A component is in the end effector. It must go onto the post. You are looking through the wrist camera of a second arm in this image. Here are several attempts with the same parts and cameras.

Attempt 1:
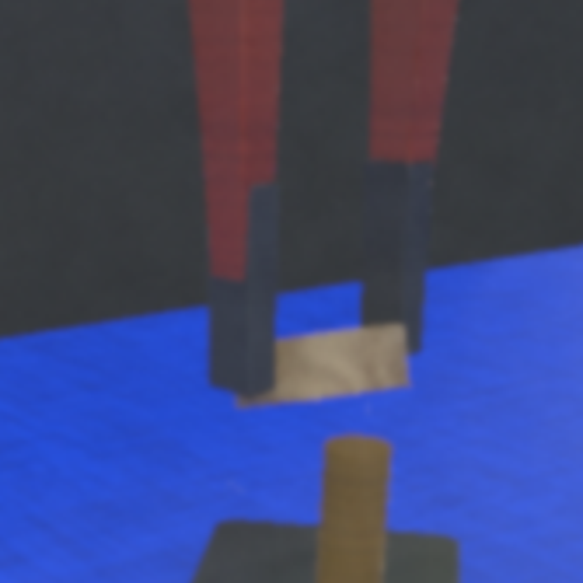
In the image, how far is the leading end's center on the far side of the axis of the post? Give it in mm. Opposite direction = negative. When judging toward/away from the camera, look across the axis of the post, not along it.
6.4
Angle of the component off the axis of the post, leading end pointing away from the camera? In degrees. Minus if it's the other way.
-15.7

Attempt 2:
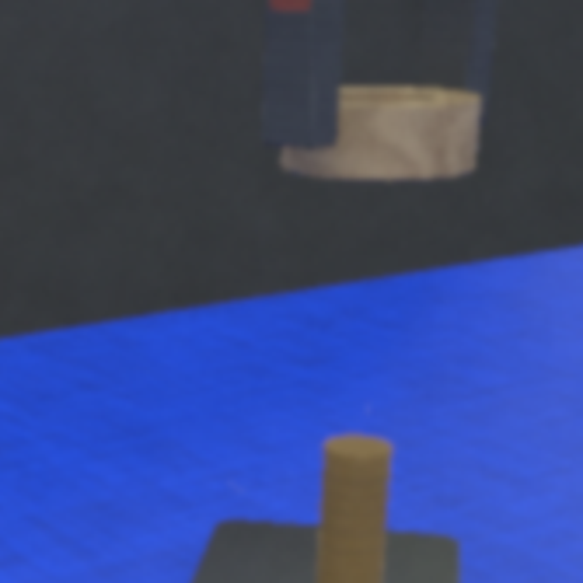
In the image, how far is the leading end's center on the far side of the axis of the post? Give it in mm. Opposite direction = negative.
0.0
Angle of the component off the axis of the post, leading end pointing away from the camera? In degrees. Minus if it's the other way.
0.0

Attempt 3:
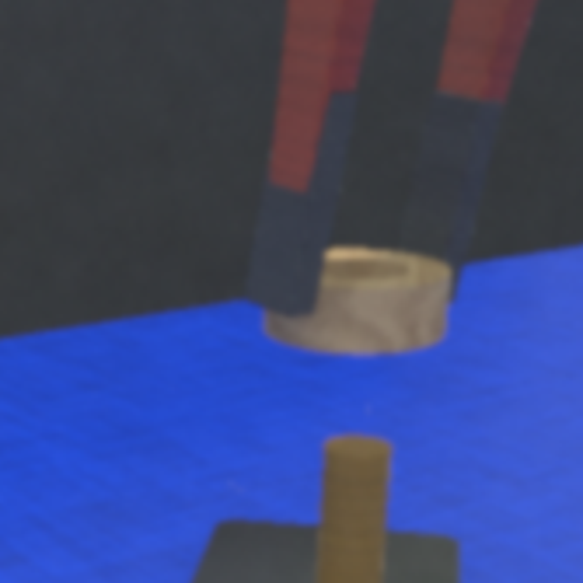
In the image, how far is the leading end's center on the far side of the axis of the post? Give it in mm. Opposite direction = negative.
1.7
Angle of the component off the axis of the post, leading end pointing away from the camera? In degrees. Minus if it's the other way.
0.3

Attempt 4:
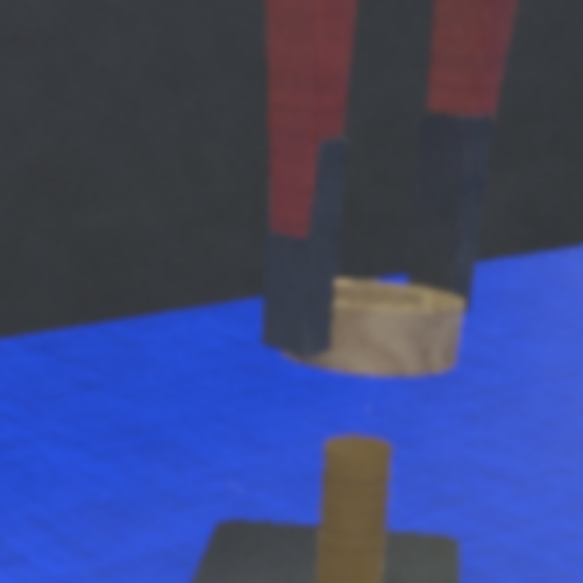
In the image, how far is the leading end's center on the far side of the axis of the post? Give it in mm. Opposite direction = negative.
5.9
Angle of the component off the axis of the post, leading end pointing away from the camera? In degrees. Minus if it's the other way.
-3.3

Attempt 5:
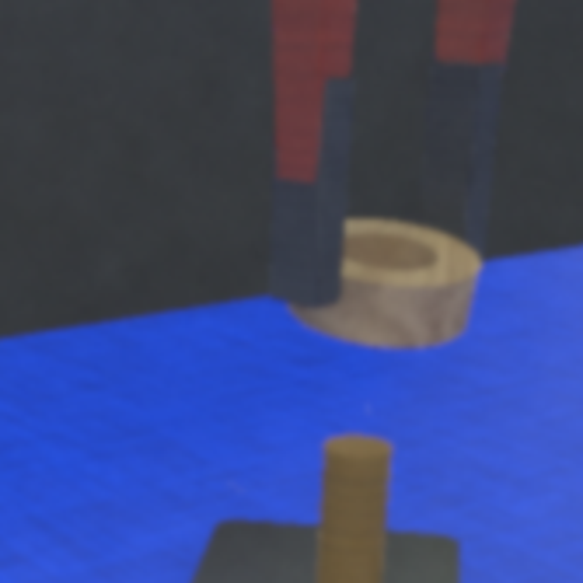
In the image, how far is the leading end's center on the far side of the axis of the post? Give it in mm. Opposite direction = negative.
3.0
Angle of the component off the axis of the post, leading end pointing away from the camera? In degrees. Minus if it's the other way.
8.5

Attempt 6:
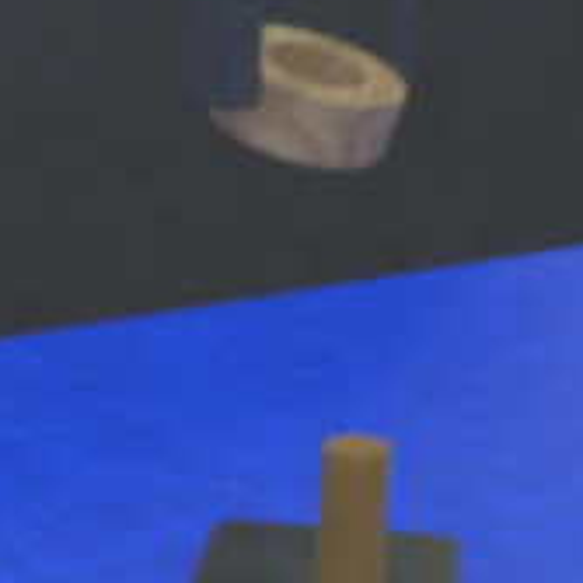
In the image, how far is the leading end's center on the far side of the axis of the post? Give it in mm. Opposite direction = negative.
10.4
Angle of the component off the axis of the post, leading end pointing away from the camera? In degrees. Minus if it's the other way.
13.8

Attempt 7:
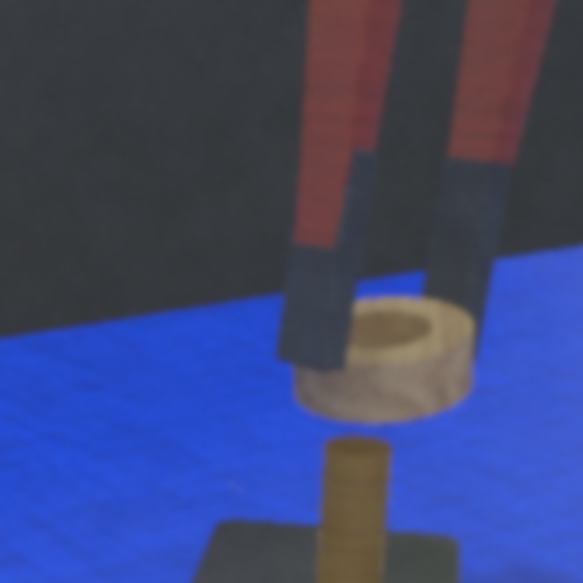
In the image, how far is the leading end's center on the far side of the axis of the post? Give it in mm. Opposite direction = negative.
4.1
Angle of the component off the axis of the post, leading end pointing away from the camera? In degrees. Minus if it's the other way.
7.7

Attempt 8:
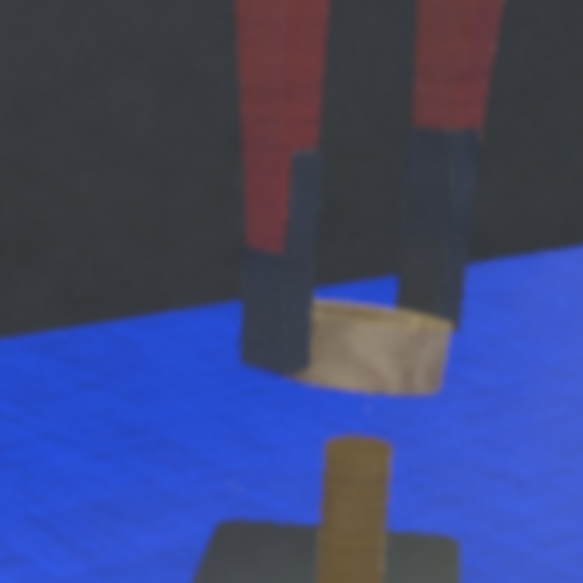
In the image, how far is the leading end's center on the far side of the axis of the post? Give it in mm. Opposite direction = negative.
-2.9
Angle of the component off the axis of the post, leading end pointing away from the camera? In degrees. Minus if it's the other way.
-6.9
